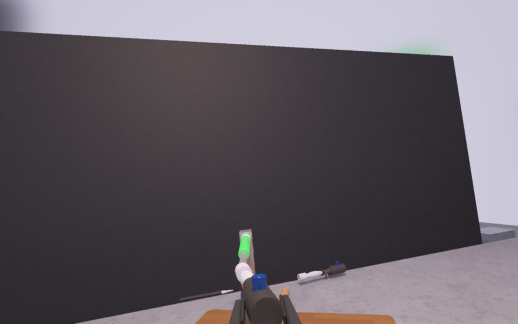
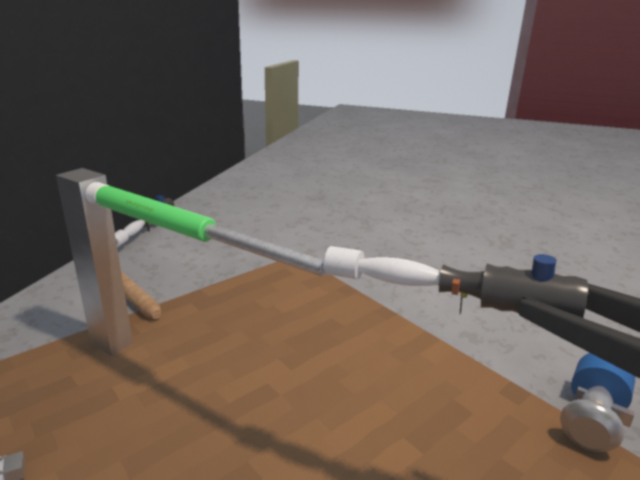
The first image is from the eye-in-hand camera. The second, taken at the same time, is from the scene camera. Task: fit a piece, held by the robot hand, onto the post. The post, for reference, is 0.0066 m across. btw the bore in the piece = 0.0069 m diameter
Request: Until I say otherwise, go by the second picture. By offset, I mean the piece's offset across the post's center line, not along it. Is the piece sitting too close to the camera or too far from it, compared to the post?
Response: Too close
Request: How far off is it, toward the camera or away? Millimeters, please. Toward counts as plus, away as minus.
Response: +1 mm
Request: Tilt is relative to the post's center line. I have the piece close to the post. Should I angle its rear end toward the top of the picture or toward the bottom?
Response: Bottom
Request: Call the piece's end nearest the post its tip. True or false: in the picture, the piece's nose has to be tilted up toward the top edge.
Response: True
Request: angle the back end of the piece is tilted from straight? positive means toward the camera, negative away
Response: -5.7°
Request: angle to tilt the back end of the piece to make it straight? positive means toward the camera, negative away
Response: +5.7°
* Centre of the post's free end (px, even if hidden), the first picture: [241, 275]
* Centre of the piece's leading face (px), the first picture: [242, 270]
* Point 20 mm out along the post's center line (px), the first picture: [240, 284]
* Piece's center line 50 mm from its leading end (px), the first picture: [252, 288]
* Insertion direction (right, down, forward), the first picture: [-0.03, 0.09, 1.00]
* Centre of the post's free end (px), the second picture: [324, 269]
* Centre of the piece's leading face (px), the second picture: [328, 260]
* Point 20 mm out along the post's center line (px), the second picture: [368, 283]
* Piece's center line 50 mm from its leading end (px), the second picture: [455, 280]
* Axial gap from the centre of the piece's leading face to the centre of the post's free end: 1 mm
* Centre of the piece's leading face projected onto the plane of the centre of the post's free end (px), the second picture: [326, 259]
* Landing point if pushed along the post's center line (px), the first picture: [242, 269]
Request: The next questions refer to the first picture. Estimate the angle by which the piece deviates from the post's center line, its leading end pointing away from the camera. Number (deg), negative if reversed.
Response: 5.7
